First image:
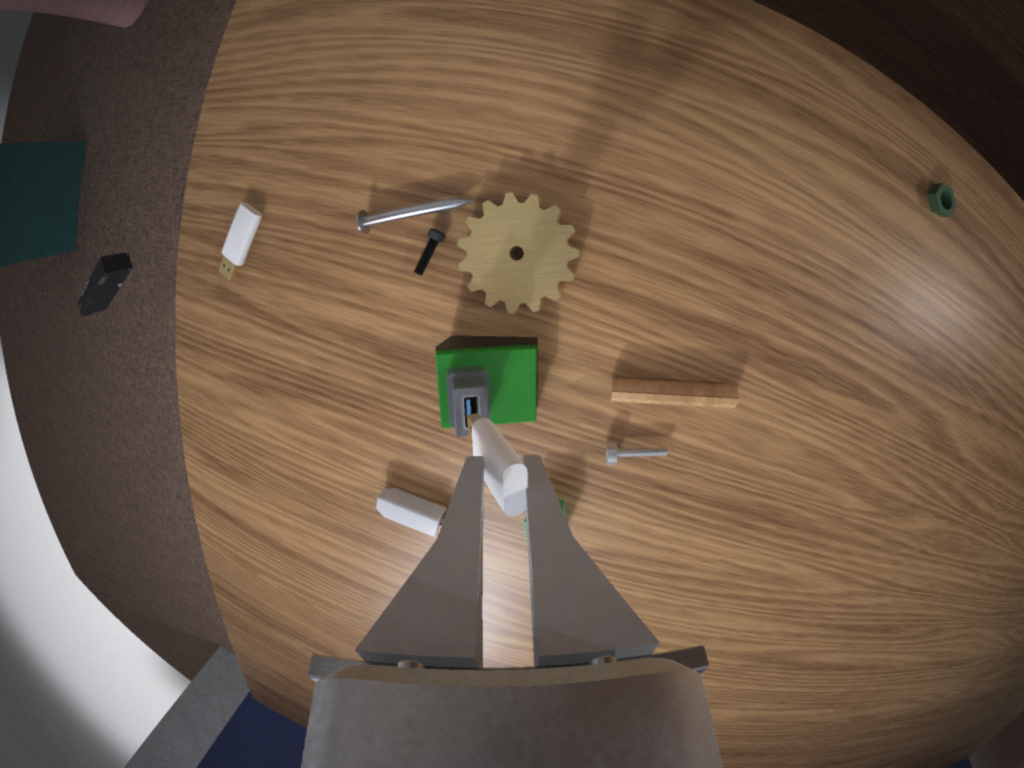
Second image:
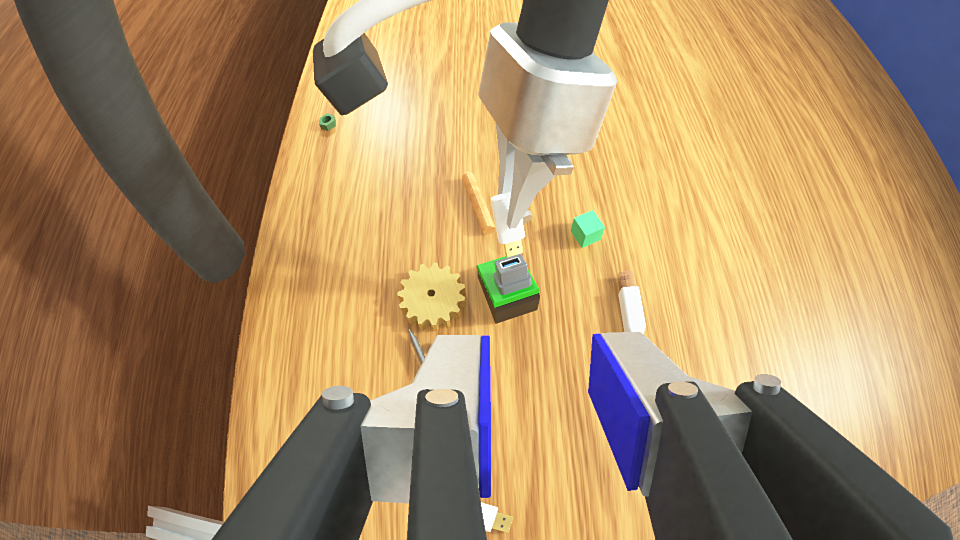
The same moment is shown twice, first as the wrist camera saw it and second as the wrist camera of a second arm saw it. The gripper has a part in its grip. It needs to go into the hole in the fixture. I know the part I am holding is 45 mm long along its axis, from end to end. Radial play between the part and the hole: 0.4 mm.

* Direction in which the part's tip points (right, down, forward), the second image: [0.18, 0.82, 0.54]
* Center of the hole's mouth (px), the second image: (510, 262)
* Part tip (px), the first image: (473, 428)
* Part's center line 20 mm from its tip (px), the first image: (489, 452)
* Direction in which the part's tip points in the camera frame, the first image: [-0.34, -0.30, 0.89]
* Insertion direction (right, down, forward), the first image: [-0.16, -0.32, 0.93]
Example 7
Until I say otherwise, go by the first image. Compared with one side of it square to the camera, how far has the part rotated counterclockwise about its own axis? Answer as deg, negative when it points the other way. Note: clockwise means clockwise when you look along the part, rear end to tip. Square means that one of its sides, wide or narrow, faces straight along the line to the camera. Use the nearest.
-27
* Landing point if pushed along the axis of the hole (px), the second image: (515, 261)
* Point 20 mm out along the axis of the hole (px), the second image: (507, 241)
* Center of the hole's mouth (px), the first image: (471, 412)
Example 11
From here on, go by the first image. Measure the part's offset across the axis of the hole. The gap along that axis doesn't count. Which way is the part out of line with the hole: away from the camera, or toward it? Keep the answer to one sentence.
It is out of line away from the camera.
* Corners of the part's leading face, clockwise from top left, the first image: (467, 414), (478, 412), (480, 441), (468, 443)
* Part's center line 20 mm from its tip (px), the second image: (510, 229)
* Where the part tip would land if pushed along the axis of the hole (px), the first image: (472, 421)
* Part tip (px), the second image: (514, 253)
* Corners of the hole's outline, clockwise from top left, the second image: (500, 263), (517, 257), (520, 262), (503, 267)
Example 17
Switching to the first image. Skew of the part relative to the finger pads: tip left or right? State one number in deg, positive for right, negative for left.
-18
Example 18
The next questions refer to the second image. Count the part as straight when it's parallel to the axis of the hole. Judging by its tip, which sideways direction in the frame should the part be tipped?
Left
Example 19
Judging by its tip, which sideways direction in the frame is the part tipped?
Right
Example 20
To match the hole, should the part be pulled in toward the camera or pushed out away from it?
Pulled in
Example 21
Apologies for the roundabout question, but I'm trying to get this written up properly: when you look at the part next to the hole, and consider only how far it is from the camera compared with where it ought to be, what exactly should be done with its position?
Move it closer to the camera
